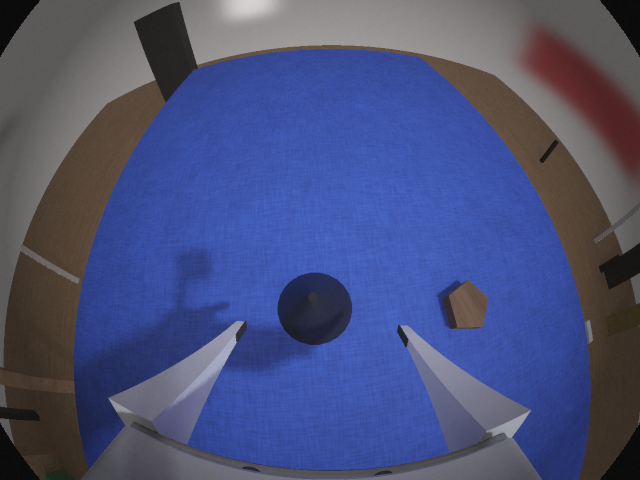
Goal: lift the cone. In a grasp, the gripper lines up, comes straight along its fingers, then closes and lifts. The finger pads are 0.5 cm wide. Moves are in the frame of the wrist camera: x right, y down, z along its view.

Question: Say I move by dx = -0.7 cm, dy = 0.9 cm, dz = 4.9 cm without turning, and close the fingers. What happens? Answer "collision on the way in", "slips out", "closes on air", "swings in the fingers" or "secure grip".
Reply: closes on air
